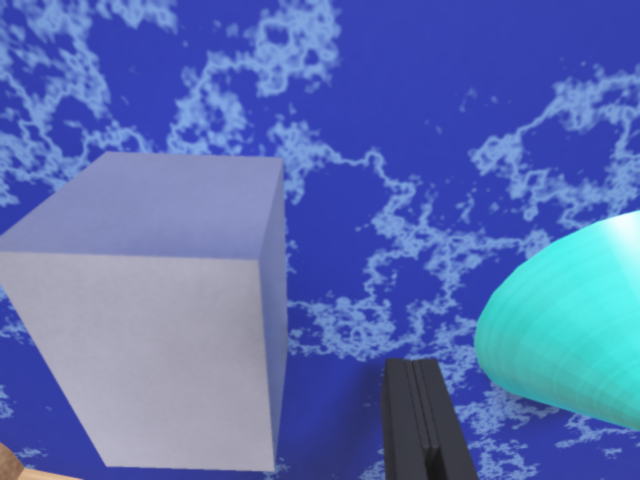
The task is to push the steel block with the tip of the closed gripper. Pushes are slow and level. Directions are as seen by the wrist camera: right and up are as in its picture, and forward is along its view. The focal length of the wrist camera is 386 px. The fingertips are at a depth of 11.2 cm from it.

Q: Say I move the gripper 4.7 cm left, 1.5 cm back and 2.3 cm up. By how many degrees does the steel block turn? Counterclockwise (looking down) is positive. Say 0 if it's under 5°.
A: 0

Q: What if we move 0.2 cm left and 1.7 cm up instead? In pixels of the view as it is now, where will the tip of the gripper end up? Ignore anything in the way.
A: (399, 320)

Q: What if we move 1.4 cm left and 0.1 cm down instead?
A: (359, 383)

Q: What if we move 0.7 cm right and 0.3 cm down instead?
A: (429, 390)
